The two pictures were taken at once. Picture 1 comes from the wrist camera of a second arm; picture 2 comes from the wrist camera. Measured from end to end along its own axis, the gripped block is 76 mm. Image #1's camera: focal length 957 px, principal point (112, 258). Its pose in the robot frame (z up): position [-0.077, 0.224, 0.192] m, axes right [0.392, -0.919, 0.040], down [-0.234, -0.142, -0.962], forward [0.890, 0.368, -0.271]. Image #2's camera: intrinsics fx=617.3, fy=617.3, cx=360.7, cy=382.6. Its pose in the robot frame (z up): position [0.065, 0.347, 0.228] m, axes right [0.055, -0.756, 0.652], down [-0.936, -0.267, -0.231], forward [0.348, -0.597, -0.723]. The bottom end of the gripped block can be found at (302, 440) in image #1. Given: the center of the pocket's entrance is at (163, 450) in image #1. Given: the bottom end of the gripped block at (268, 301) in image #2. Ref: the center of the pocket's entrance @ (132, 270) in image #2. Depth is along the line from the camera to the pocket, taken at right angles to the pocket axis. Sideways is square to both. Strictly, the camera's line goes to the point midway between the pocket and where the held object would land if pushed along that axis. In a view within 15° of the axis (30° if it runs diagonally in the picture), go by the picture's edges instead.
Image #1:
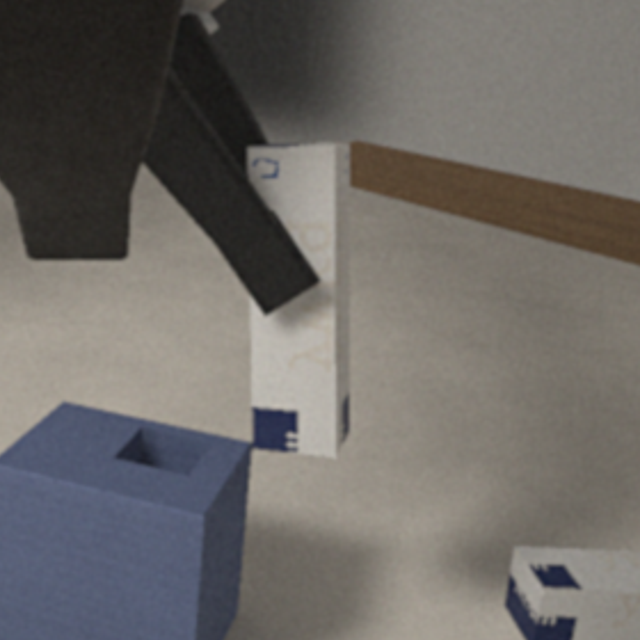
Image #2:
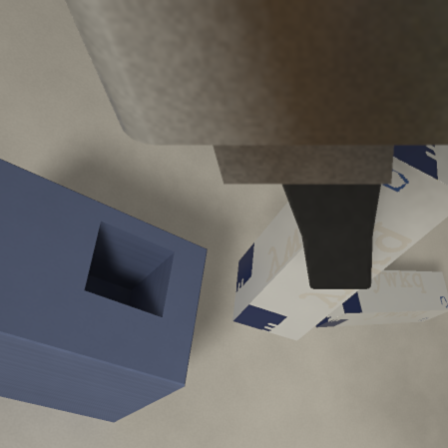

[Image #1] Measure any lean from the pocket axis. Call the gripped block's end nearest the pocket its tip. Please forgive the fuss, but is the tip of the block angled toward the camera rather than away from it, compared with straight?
Yes
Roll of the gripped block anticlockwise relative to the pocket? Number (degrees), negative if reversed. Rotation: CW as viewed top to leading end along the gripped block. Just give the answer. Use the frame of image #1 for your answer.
0
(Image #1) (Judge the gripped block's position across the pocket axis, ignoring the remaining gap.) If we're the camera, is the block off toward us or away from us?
toward us
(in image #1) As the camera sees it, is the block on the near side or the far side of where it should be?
the near side
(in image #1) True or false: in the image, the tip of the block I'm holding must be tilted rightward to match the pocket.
False
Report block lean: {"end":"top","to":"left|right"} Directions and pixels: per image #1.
{"end":"top","to":"left"}
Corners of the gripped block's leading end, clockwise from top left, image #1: (272, 424), (349, 431), (335, 457), (252, 449)
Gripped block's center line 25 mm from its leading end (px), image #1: (301, 345)
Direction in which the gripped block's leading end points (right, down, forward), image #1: [0.04, 0.99, 0.14]
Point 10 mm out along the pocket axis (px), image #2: (146, 256)
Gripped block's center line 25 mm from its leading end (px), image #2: (309, 260)
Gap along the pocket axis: 11 mm
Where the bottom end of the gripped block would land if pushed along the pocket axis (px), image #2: (248, 313)
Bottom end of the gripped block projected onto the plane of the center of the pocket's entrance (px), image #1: (298, 479)
